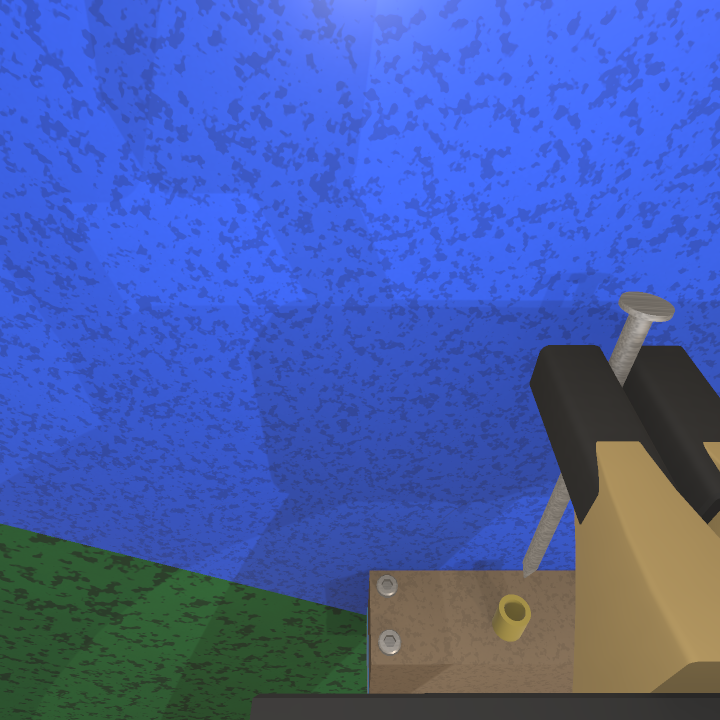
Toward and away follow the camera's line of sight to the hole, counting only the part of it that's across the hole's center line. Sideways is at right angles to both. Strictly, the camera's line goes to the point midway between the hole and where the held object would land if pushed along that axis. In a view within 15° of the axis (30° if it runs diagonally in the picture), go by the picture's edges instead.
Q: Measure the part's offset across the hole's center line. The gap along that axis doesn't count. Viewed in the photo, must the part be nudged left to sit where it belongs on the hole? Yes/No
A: No
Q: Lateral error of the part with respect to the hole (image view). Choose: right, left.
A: Left
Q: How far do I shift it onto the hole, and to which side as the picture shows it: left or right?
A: 1.4 mm to the right
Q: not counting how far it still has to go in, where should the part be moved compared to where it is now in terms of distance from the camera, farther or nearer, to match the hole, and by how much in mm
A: farther, 6.5 mm
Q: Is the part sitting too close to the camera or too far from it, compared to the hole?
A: Too close
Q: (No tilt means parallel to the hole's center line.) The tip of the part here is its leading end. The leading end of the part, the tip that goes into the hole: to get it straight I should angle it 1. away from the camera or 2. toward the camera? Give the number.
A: 1
